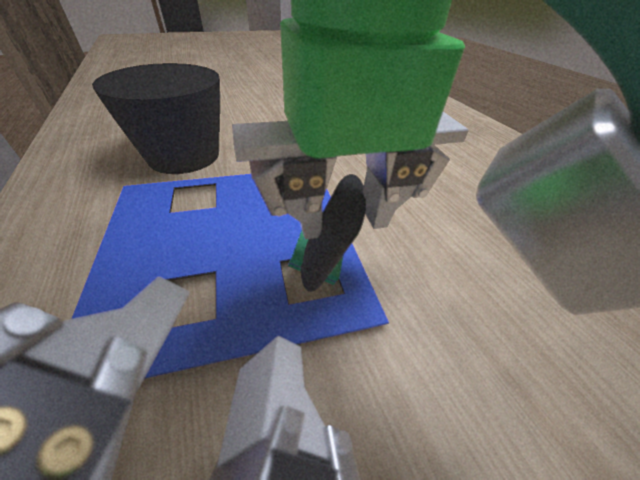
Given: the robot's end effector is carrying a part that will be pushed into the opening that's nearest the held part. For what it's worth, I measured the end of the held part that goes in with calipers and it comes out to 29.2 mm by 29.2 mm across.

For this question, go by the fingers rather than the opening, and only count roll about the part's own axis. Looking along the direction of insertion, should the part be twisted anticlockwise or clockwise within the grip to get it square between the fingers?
anticlockwise
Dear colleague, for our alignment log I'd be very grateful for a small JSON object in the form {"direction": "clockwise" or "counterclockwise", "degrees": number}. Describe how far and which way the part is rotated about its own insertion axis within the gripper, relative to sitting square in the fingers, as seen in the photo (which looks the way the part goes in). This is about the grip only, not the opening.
{"direction": "clockwise", "degrees": 27}
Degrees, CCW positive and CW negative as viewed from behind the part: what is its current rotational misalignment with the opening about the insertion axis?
-26°
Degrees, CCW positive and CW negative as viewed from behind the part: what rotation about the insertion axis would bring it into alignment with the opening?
26°
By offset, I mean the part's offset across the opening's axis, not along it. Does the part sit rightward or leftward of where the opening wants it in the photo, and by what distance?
Rightward, 3 mm
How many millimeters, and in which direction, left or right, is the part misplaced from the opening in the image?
3 mm, right
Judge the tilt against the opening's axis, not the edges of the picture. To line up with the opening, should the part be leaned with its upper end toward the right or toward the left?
Its upper end should be leaned toward the left.
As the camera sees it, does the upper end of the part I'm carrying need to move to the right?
No
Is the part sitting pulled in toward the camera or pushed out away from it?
Pushed out away from the camera, 7 mm.
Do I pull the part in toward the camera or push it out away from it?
Pull it in toward the camera, 7 mm.
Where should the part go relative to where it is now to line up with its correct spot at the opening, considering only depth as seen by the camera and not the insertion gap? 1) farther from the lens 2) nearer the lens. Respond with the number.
2
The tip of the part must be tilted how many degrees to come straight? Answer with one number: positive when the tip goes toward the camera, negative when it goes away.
+4°
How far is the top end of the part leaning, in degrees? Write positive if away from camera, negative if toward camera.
-4°
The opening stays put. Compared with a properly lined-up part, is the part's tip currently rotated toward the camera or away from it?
The tip is rotated 4° away from the camera.
